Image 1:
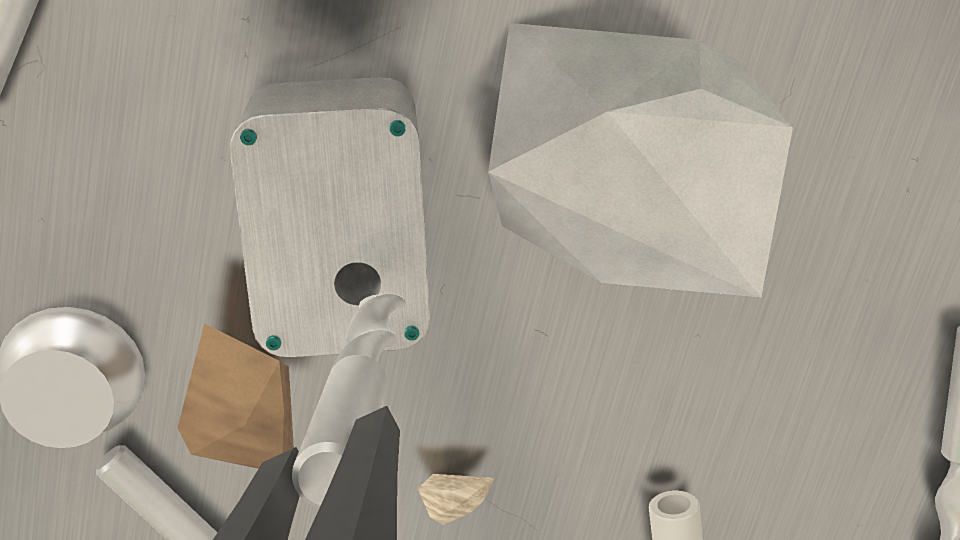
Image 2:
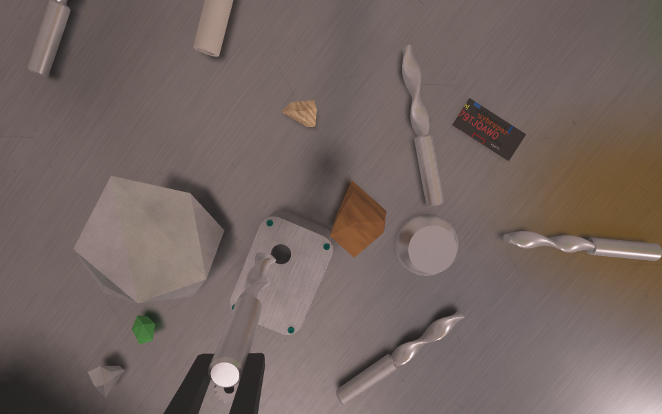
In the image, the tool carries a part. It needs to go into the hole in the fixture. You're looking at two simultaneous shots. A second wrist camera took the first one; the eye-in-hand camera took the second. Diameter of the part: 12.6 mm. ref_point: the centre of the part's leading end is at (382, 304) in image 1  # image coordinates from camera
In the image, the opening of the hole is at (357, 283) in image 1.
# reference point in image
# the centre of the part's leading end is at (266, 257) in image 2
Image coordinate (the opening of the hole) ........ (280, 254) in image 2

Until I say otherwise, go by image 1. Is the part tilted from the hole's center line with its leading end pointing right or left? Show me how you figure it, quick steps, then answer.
Leading end at (382, 304)
50 mm back along its center line: (363, 364)
If it were straight, that would be at (382, 394)
The difference has a component of 19.7 px left
At about 4.49 px/mm, that's 19.7 / 4.49 = 4.4 mm
Its rear end leans asin(4.4 / 50) = 5° that way, so its leading end points right
So: Right
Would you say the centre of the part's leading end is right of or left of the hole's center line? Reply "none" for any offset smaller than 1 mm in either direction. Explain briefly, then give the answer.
Leading end at (382, 304), hole at (357, 283)
Gap along the axis ≈ 17.6 mm
Pushed straight in, it lands at (382, 278)
Its miss has a component of 24.7 px right
Scale that way ≈ 3.58 px/mm
Offset = 24.7 / 3.58 = 6.9 mm
So: Right
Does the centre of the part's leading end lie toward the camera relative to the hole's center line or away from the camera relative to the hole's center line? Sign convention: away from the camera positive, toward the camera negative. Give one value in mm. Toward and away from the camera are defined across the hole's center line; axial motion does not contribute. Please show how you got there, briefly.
Image 1: leading end at (382, 304), hole at (357, 283)
Image 2: leading end at (266, 257), hole at (280, 254)
Let g be the gap along the axis, d the offset away from image 1's camera, and s the offset to the right in image 1
s ≈ 6.9 mm
In image 1 it looks 5.0 mm out along the axis: 0.39 g + 0.92 d - 0.03 s = 5.0
In image 2 it looks 5.9 mm out along the axis: 0.24 g - 0.97 d - 0.01 s = 5.9
Solving: g = 17.6 mm, d = -1.8 mm
So: -1.8
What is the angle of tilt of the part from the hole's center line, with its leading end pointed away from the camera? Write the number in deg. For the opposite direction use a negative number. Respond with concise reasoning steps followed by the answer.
Leading end at (382, 304)
50 mm back along its center line: (363, 364)
If it were straight, that would be at (382, 394)
The difference has a component of 27.7 px toward the camera
At about 3.98 px/mm, that's 27.7 / 3.98 = 7.0 mm
Its rear end leans asin(7.0 / 50) = 8° that way, so its leading end points away from the camera
So: +8
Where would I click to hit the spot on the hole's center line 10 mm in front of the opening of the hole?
(356, 298)
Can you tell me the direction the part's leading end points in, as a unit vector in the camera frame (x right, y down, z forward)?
[0.00, -0.24, 0.97]
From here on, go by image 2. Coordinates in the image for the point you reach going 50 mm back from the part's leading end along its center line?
(252, 296)
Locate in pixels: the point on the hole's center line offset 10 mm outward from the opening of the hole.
(279, 257)
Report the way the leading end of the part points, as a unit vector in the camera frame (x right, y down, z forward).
[-0.02, -0.27, 0.96]
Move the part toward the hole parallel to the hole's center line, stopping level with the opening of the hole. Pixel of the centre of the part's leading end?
(270, 251)
